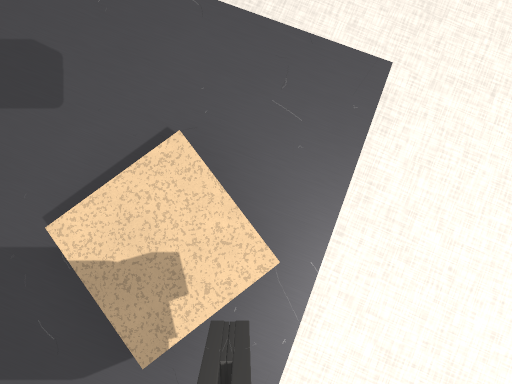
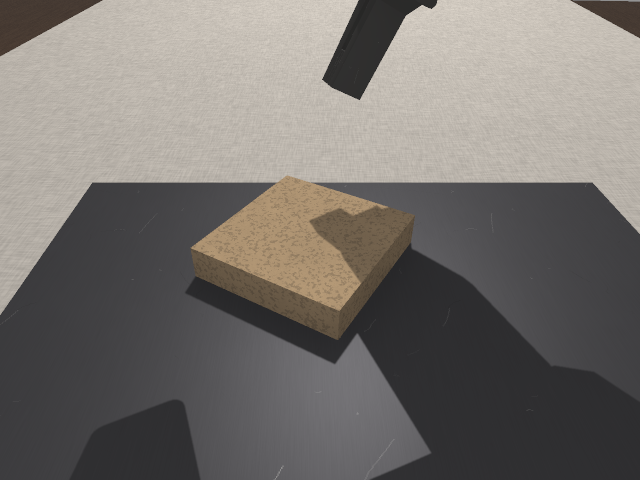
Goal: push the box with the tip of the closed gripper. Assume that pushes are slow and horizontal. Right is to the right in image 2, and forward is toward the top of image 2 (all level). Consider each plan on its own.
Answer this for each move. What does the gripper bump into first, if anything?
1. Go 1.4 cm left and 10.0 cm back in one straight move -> Nothing
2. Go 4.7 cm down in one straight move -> Nothing
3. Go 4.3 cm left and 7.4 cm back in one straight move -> Nothing
